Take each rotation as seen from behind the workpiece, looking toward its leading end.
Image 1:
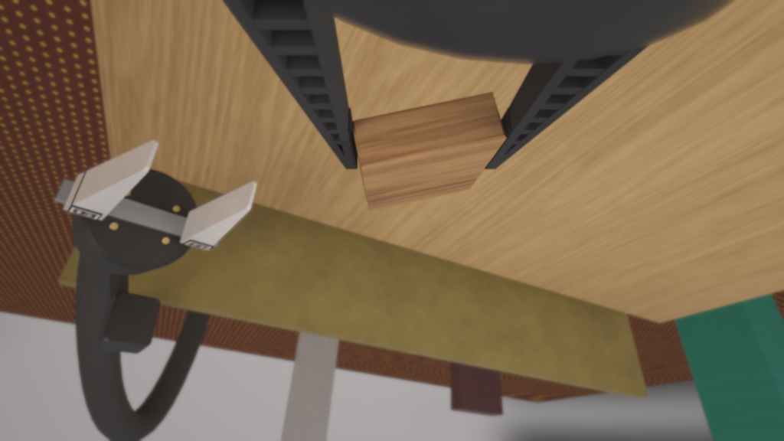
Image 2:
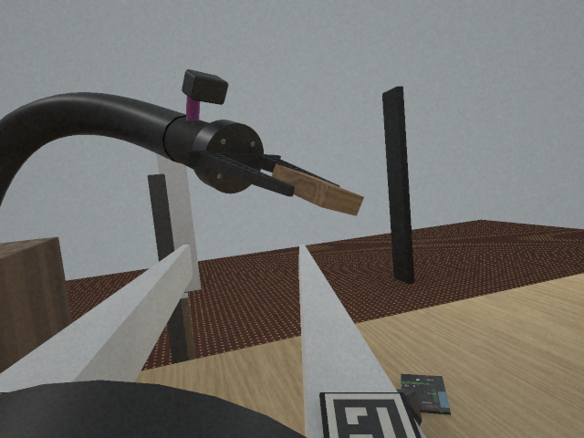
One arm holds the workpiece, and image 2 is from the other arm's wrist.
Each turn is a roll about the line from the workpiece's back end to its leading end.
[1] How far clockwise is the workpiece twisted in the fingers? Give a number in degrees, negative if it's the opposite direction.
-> -12.5
